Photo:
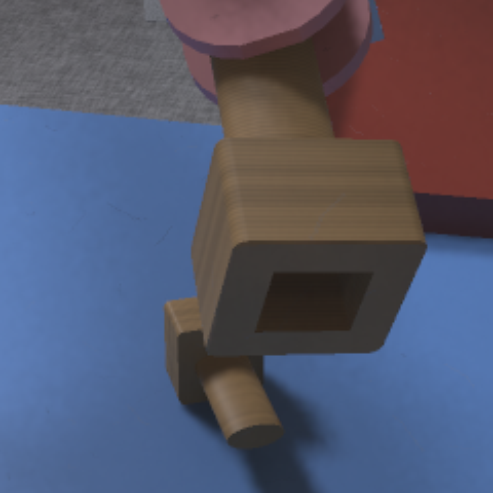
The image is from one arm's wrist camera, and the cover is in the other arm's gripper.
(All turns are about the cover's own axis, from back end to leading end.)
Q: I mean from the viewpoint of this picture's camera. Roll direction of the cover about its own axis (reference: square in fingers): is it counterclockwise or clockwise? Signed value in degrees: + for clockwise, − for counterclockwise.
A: 25.5
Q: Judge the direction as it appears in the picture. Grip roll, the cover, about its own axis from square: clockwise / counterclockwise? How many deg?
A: Clockwise, 25.5 deg
